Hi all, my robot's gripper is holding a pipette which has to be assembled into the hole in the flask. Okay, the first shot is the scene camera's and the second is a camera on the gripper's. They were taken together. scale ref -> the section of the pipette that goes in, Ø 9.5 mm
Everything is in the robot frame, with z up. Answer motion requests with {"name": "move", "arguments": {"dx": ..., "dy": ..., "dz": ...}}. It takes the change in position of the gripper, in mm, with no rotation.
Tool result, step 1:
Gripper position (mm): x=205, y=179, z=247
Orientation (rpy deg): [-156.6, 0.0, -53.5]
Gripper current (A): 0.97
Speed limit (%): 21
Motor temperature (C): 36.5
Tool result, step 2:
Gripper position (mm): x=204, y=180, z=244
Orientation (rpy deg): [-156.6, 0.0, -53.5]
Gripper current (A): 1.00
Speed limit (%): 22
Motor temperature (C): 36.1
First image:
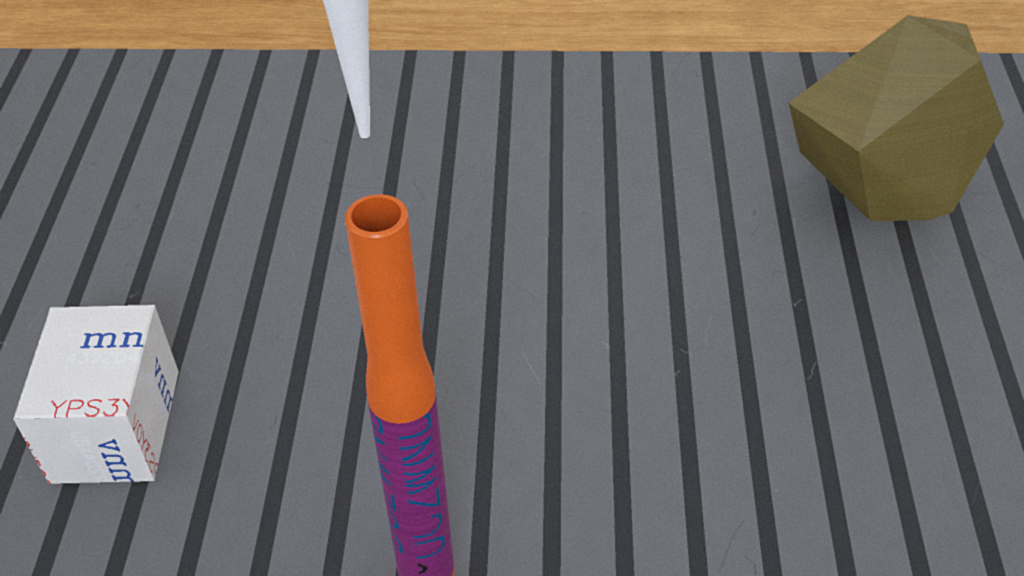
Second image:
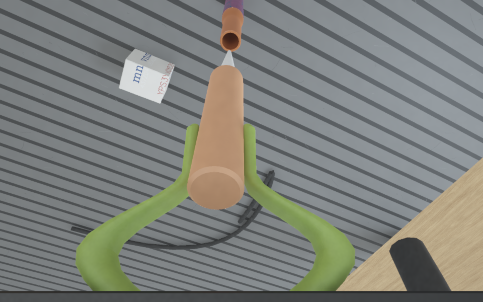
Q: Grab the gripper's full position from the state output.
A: x=204, y=180, z=244
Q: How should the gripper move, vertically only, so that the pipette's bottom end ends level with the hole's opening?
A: {"name": "move", "arguments": {"dx": 0, "dy": 0, "dz": -20}}
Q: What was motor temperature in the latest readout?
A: 36.1 C
